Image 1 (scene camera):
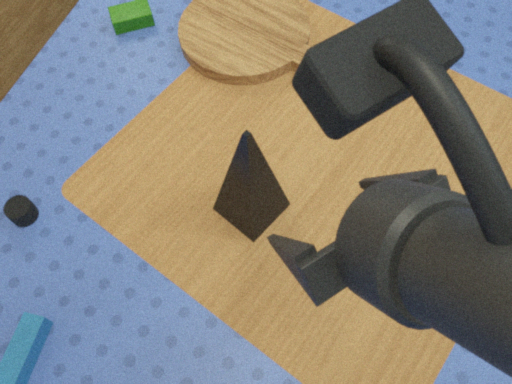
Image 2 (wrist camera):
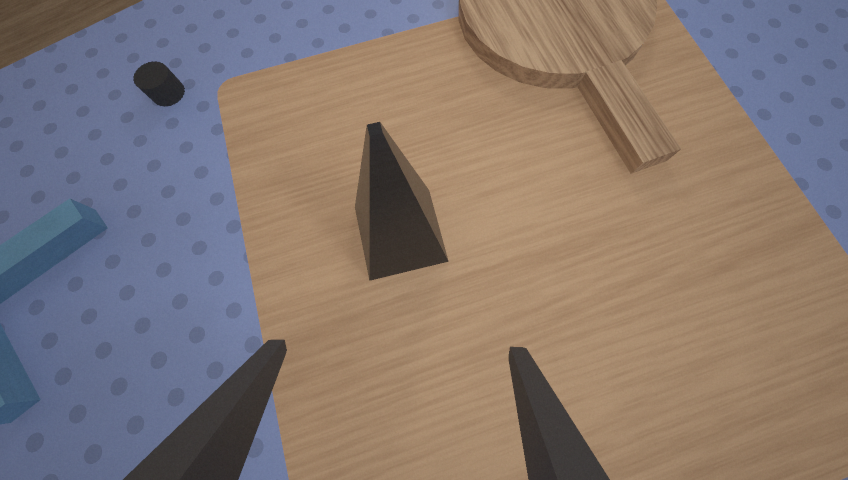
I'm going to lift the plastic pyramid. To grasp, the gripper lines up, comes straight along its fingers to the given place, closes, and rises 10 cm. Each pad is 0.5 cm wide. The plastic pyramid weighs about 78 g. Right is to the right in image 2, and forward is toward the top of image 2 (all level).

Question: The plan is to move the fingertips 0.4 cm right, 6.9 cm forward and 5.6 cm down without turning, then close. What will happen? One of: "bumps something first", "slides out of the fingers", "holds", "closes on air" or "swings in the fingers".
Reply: holds

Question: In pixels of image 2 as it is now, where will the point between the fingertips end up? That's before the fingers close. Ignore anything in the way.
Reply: (417, 205)

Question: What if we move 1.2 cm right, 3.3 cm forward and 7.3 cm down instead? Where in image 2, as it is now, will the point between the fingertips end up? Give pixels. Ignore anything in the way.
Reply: (434, 283)

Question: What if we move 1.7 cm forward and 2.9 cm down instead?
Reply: (404, 303)

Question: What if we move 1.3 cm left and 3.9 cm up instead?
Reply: (312, 344)

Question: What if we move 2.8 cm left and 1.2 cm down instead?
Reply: (313, 349)
